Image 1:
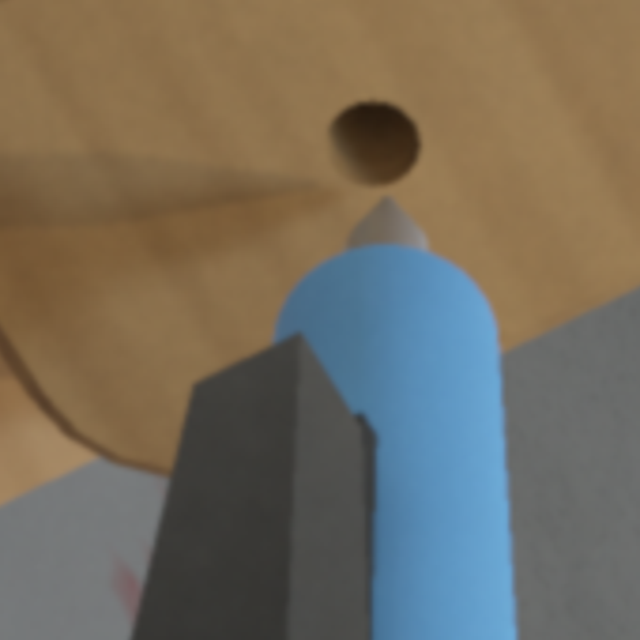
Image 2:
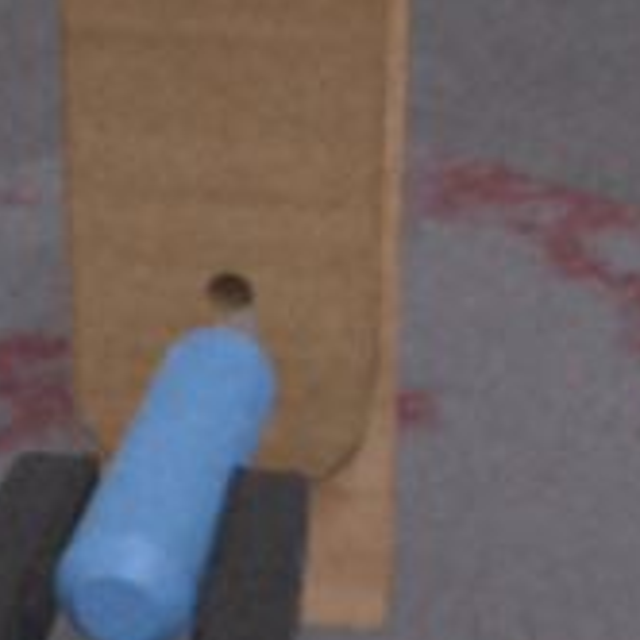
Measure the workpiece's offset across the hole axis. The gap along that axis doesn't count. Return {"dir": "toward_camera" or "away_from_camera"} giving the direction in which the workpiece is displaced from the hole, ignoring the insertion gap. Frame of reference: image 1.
{"dir": "away_from_camera"}
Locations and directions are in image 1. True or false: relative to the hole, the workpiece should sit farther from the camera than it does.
False
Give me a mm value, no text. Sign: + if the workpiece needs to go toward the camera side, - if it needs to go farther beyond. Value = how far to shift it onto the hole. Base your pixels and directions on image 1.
1.9
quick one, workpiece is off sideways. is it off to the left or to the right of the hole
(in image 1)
to the right
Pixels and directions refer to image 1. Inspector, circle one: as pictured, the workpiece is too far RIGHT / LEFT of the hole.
Right
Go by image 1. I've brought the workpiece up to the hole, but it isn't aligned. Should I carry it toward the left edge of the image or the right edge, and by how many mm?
The left edge, 0.7 mm
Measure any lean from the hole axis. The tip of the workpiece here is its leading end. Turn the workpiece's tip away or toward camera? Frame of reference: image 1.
toward
